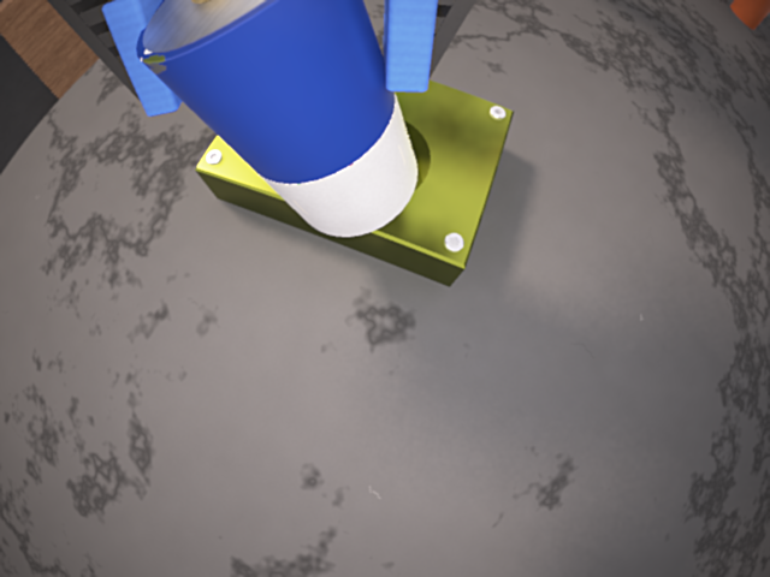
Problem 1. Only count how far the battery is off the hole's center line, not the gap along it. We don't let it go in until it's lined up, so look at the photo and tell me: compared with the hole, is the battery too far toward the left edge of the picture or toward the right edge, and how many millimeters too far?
Toward the left edge, 6 mm
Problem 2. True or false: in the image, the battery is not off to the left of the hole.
False
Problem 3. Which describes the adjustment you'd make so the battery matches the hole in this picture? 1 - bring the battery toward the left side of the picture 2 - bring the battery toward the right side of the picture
2
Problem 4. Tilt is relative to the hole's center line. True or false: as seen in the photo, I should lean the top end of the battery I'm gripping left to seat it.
False
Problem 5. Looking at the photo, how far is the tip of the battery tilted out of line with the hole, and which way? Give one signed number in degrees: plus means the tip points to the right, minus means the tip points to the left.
15°
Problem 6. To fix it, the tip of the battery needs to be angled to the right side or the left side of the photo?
It needs to be angled to the left side.
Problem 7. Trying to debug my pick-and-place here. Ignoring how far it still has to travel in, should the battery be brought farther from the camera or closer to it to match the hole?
Farther
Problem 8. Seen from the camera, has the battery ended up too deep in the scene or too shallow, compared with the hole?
Too shallow
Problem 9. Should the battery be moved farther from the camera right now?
Yes
